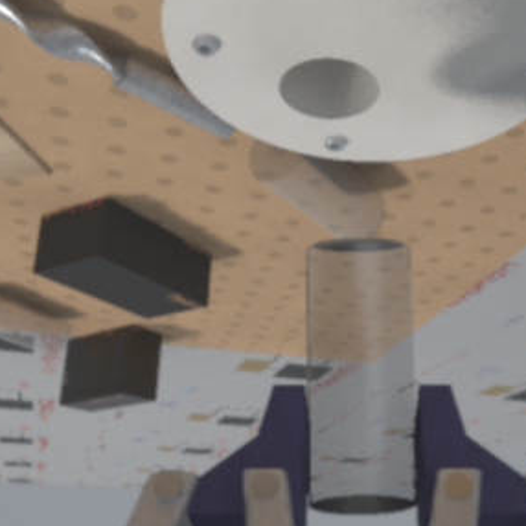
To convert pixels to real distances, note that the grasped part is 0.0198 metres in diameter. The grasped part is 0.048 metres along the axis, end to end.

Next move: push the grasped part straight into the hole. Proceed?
No. Tilt the grasped part's back end 16 degrees toward the viewer, pivoting on its tip. Move the grasped part 0.60 cm to the left and 0.41 cm away from the viewer. Then slide it straight in.
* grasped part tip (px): (358, 245)
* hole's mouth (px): (329, 90)
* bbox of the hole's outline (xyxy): [278, 58, 379, 119]
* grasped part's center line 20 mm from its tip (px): (360, 351)
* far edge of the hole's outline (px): (329, 119)
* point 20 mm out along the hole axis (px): (327, 175)
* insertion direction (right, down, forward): [0.00, -0.94, 0.33]
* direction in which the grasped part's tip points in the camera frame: [-0.02, -1.00, 0.07]
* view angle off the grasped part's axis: 81 degrees
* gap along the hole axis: 3.72 cm
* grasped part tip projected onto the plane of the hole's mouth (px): (358, 79)
